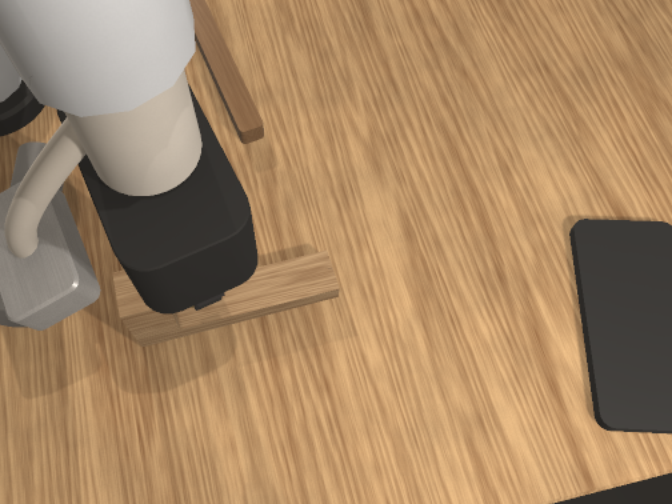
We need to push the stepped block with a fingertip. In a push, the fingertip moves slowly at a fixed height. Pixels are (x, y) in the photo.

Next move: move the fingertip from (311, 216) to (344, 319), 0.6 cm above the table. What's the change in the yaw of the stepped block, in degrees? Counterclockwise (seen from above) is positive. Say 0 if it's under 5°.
-29

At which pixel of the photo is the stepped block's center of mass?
(203, 299)

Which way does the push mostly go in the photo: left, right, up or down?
down
